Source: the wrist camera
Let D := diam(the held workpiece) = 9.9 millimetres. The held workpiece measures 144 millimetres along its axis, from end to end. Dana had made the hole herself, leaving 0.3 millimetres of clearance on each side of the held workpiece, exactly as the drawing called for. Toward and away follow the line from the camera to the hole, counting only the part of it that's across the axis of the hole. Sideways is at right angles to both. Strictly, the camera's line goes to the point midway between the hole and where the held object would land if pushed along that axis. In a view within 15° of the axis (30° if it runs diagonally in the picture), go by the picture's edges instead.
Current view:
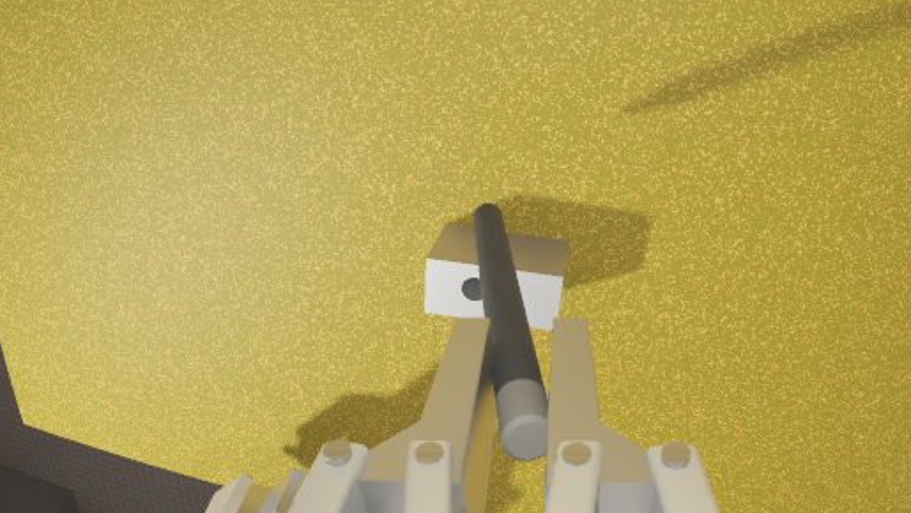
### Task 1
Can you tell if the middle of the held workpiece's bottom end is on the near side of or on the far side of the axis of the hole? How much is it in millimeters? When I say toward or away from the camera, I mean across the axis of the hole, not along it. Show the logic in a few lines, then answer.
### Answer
Leading end at [485, 203], hole at [474, 289]
Gap along the axis ≈ 10.6 mm
Pushed straight in, it lands at [490, 193]
Its miss has a component of 95.2 px to the near side
Scale that way ≈ 2.37 px/mm
Offset = 95.2 / 2.37 = 40.2 mm
Answer: near side, 40.2 mm
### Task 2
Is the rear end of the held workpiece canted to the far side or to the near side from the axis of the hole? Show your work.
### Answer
Leading end at [485, 203]
50 mm back along its center line: [493, 253]
If it were straight, that would be at [456, 267]
The difference has a component of 24.4 px to the near side
At about 3.04 px/mm, that's 24.4 / 3.04 = 8.0 mm
Its rear end leans asin(8.0 / 50) = 9° that way, so its leading end points to the far side
Answer: near side
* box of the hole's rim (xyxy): [461, 277, 487, 301]
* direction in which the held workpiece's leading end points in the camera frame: [-0.19, -0.47, 0.86]
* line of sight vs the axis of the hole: 30 degrees
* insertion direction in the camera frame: [0.03, -0.54, 0.84]
